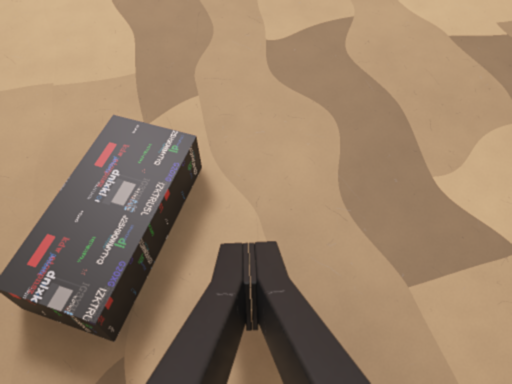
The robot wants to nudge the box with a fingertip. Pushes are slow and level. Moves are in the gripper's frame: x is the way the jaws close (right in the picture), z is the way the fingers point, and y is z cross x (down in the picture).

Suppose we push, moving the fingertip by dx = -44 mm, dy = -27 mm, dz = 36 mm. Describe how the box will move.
It slides, and turns counterclockwise by about 15° (seen from above).

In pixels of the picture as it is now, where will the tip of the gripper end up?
[148, 177]

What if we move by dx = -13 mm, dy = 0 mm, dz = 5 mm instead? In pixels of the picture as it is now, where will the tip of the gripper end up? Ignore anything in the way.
[218, 259]

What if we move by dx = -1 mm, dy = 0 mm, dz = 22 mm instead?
[246, 240]

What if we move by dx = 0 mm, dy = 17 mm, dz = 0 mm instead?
[251, 299]
